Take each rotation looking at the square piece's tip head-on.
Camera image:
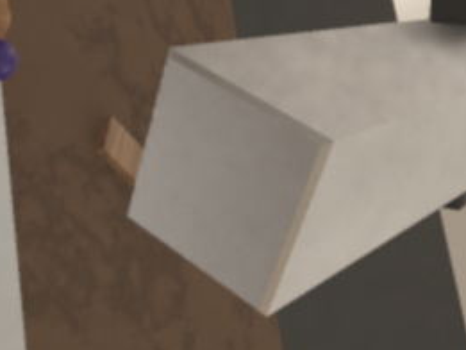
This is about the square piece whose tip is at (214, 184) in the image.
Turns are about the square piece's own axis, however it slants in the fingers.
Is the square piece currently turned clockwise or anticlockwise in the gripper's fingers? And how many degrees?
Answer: 19° clockwise
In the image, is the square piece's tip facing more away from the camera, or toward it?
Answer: toward
